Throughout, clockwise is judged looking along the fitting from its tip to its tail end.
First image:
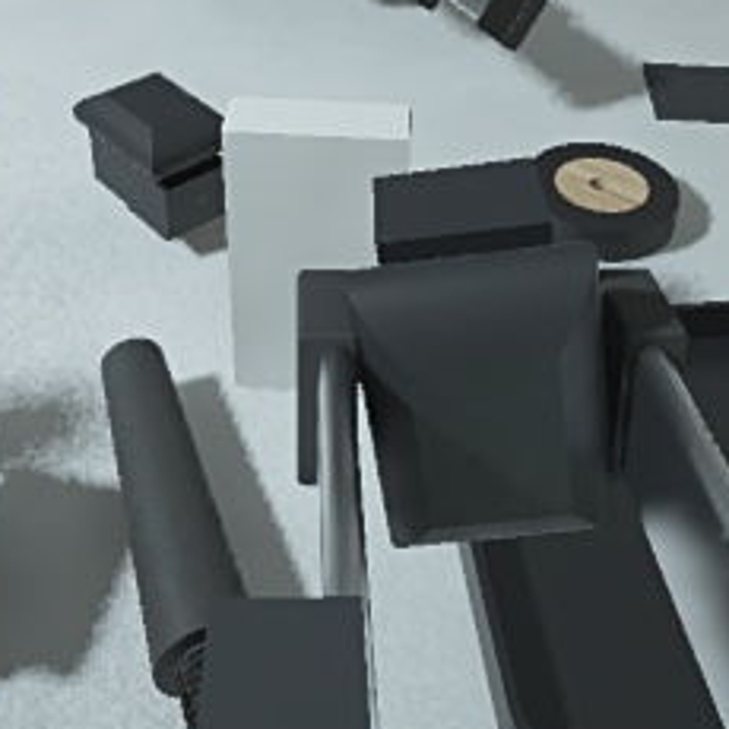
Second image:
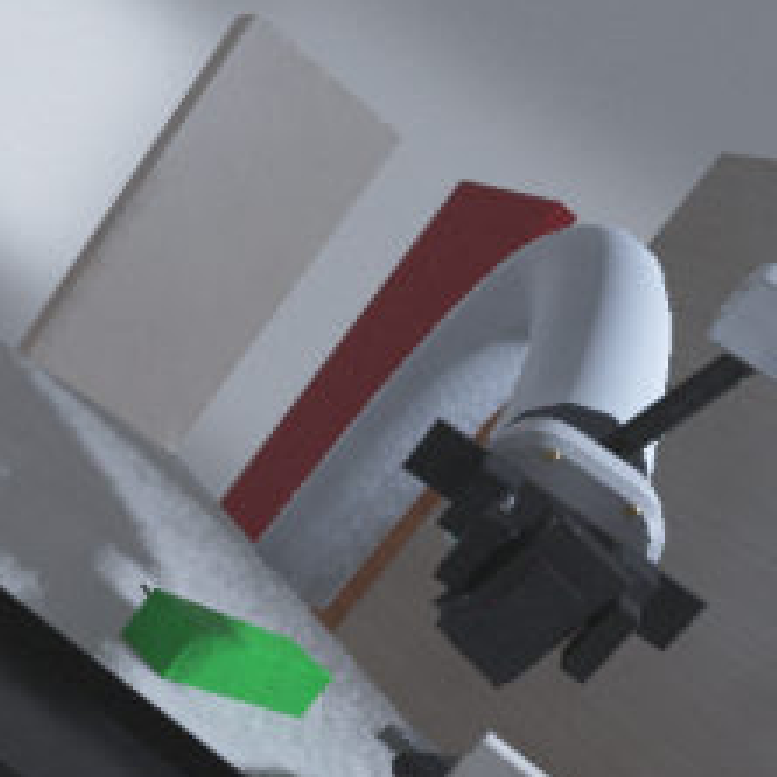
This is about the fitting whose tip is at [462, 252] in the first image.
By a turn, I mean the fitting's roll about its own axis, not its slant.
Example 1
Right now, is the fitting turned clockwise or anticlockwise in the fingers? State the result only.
Clockwise
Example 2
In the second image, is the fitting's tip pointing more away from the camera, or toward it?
Toward
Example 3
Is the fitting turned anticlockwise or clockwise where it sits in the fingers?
Clockwise
